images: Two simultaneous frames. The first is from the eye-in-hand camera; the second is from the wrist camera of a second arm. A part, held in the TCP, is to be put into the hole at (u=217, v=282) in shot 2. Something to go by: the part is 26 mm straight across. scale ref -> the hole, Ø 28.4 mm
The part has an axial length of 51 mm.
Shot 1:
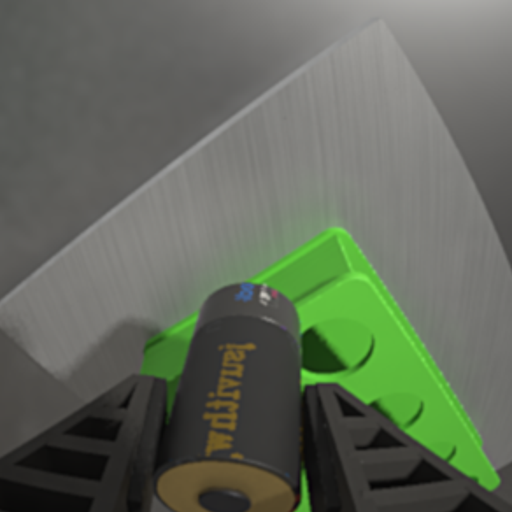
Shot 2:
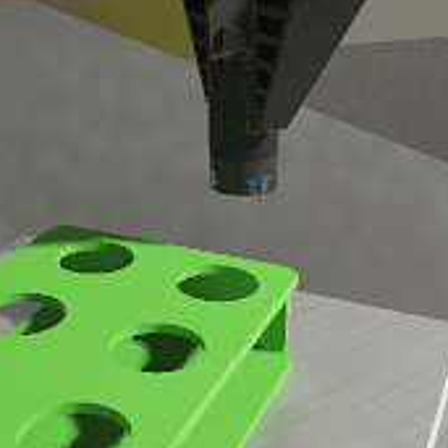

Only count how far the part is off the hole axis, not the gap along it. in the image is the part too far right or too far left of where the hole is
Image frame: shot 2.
too far right
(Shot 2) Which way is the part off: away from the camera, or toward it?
away
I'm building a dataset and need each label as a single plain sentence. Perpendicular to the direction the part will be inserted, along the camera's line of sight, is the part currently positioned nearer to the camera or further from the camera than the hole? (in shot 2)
It is positioned further from the camera.
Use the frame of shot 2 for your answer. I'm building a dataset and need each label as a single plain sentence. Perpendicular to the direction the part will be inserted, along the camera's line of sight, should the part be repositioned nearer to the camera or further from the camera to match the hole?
It should be repositioned nearer to the camera.
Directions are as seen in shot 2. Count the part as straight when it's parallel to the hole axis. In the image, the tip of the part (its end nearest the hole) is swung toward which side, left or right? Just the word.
right
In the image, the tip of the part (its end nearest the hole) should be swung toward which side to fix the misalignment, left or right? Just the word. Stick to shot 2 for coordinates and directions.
left
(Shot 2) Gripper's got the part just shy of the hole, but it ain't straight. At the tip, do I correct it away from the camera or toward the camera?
Away
